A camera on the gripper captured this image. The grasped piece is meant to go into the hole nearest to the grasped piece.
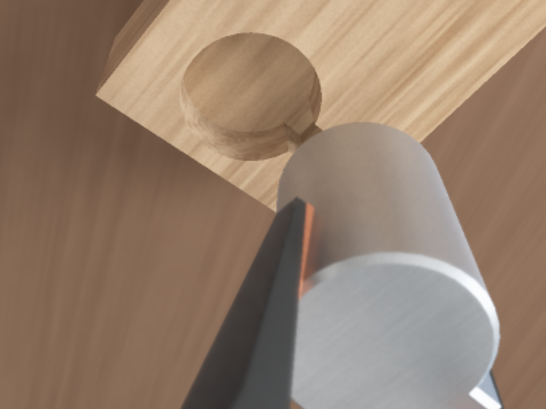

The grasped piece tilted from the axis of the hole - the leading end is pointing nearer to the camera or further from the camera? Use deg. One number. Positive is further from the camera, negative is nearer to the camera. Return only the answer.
7
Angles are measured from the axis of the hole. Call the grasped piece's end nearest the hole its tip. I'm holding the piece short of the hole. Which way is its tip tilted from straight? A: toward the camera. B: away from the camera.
B
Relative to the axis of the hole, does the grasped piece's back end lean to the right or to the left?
left
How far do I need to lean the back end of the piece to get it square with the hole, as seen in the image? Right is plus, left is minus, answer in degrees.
5°
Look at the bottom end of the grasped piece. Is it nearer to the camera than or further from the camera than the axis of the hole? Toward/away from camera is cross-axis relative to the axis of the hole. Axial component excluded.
further
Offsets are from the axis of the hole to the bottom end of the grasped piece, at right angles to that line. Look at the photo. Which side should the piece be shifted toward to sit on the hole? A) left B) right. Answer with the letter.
A
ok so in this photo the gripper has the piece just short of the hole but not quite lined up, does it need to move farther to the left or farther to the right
farther to the left
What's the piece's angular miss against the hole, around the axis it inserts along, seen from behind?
2 degrees clockwise
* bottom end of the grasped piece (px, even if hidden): [358, 195]
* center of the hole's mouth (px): [251, 100]
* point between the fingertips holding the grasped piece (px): [388, 283]
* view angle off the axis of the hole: 27 degrees
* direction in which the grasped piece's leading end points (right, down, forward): [-0.04, -0.50, 0.87]
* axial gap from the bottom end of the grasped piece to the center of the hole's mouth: 4.61 cm
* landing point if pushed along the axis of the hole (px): [332, 108]
